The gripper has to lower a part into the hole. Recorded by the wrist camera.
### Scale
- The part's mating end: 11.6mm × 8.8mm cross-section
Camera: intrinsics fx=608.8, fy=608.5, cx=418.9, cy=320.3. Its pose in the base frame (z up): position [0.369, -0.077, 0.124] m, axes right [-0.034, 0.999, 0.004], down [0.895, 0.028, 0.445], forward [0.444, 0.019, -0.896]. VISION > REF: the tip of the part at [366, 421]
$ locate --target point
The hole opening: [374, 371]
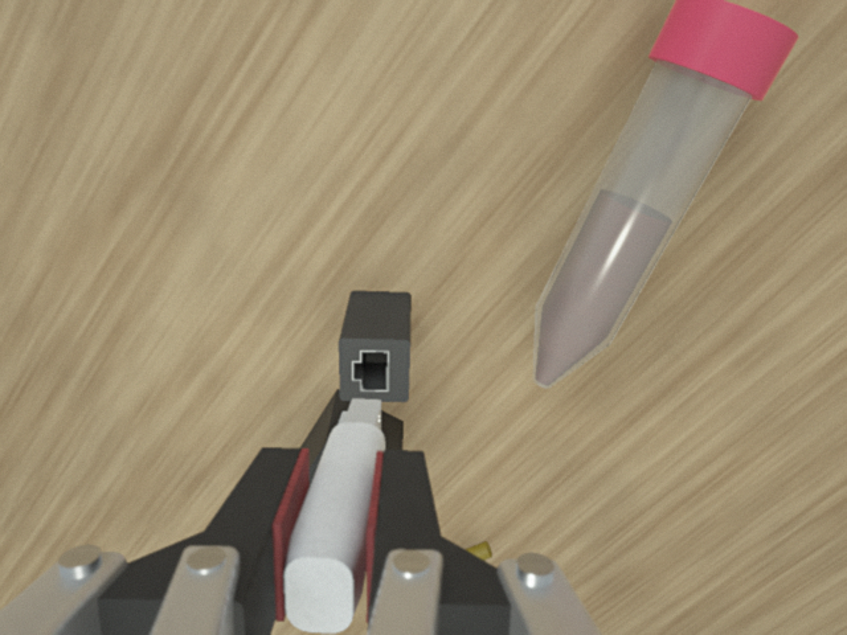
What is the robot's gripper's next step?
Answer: Swing the part's rear end 3.9 degrees right and 8.3 degrees to the far side, pivoting on its tip. Move the part 1.1 mm to the far side. Then push it straight in.

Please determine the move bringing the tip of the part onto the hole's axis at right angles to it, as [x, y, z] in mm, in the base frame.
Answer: [1.1, 0.3, 0.0]

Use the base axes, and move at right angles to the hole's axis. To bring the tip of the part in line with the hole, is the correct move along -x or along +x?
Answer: +x

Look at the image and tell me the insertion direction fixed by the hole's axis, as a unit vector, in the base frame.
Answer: [0.00, 0.00, -1.00]
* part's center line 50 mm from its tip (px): [325, 572]
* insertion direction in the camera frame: [0.00, -0.44, 0.90]
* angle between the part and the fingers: 4.4 degrees
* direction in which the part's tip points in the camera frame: [0.04, -0.30, 0.95]
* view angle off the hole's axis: 31.4 degrees
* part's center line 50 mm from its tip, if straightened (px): [343, 609]
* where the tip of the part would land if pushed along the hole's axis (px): [373, 367]
